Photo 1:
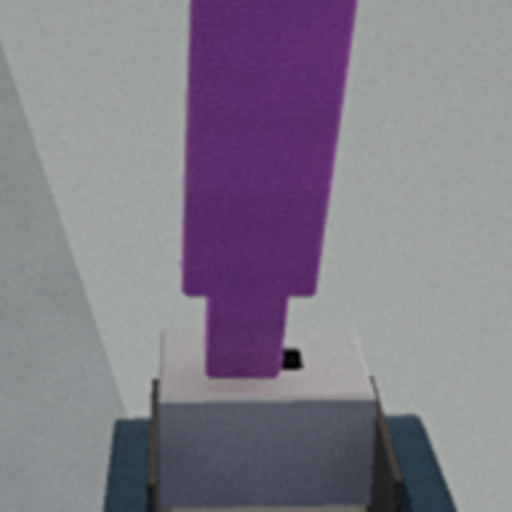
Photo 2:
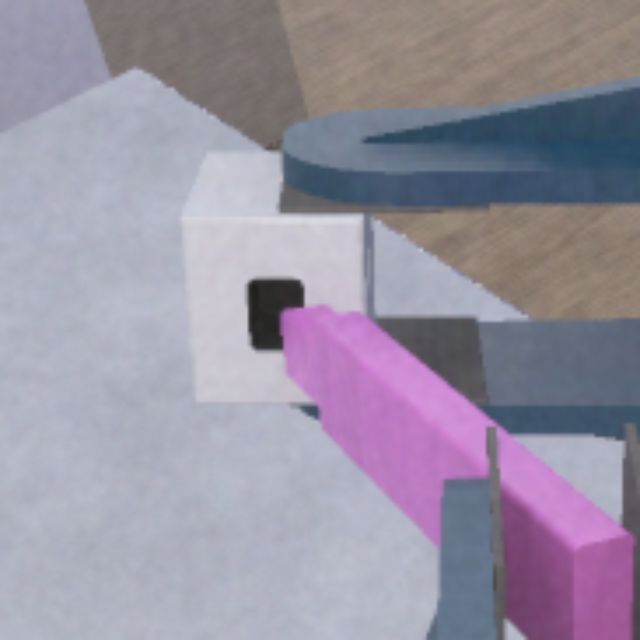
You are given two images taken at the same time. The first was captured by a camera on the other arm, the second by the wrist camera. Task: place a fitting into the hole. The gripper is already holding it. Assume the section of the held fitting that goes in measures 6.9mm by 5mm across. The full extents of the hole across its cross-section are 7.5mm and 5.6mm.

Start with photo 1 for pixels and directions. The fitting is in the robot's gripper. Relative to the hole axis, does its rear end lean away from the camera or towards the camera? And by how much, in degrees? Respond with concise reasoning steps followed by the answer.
If it were straight, the fitting would be seen about 68° from end-on
It's seen about 44° from end-on
Its rear end leans 68 - 44 = 24° towards the camera, so its tip points away from the camera
=> towards, 24 deg
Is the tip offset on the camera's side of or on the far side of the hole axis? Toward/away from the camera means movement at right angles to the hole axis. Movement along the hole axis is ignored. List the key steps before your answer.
Photo 1: tip at [241, 359], hole at [262, 359]
Photo 2: tip at [306, 339], hole at [276, 315]
Let g be the gap along the axis, d the offset away from photo 1's camera, and s the offset to the right in photo 1
s ≈ -1.9 mm
In photo 1 it looks -0.1 mm out along the axis: 0.93 g + 0.38 d = -0.1
In photo 2 it looks 3.4 mm across the axis (right is positive): -0.98 d - 0.21 s = 3.4
Solving: g = 1.1 mm, d = -3.1 mm
=> camera's side
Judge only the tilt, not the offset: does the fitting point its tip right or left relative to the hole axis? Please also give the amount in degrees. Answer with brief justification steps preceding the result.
Tip at [241, 359]
30 mm back along its center line: [265, 72]
If it were straight, that would be at [243, 11]
The difference has a component of 23.3 px right
At about 13.02 px/mm, that's 23.3 / 13.02 = 1.8 mm
Its rear end leans asin(1.8 / 30) = 3° that way, so its tip points left
=> left, 3 deg
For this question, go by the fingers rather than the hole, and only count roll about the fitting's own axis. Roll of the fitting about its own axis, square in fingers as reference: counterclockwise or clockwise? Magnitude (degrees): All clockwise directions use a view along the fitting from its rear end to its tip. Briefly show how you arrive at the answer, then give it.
Across its tip, its midline runs from [203, 359] to [278, 359]
Square in the fingers, that would run from [203, 359] to [278, 359]
So it's rolled about 0°
=> 0 deg
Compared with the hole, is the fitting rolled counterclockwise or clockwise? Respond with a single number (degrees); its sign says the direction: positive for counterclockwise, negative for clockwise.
1
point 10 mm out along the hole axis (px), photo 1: [263, 255]
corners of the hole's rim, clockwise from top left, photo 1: [221, 348], [299, 347], [304, 370], [223, 371]
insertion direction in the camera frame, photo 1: [0.01, 0.87, 0.49]
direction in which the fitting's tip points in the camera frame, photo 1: [-0.03, 0.60, 0.80]
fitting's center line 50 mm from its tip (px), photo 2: [529, 545]
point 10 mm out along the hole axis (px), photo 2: [267, 354]
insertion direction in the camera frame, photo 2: [0.00, -0.53, 0.85]
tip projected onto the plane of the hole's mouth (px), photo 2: [307, 335]
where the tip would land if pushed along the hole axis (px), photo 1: [241, 371]
